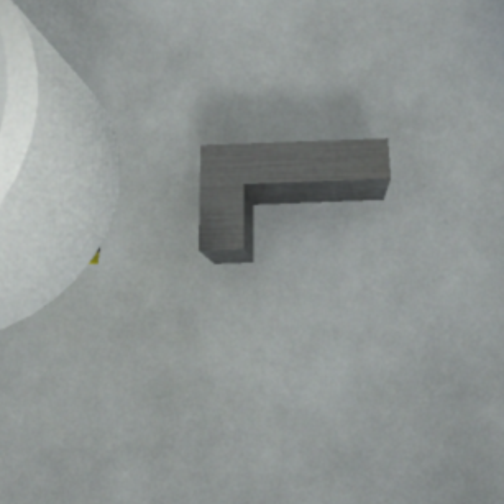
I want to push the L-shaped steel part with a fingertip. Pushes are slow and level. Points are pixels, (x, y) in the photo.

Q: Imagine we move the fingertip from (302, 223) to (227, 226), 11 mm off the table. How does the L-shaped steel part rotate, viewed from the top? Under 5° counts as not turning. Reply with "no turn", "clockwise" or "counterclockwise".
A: clockwise

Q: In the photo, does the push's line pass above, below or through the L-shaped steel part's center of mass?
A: Below it

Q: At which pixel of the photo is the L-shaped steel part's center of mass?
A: (279, 187)

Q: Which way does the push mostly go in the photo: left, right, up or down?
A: left
